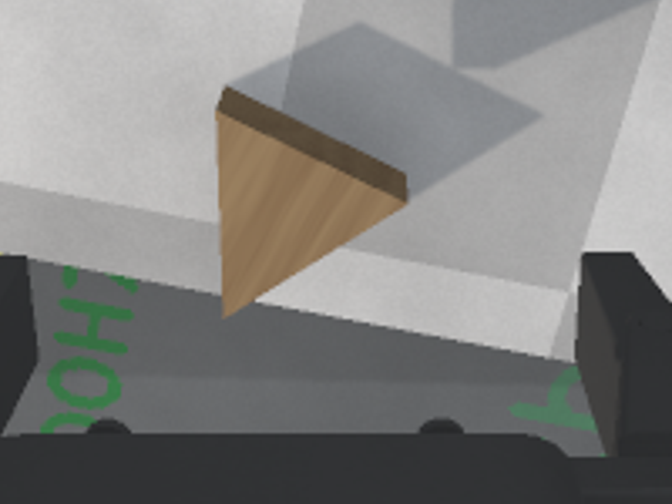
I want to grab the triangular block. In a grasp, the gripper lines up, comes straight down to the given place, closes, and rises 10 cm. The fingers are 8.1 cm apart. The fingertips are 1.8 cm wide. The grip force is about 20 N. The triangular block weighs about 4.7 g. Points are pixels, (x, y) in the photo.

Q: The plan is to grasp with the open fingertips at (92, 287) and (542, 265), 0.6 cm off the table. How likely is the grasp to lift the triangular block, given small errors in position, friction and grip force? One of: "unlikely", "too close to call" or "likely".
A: too close to call
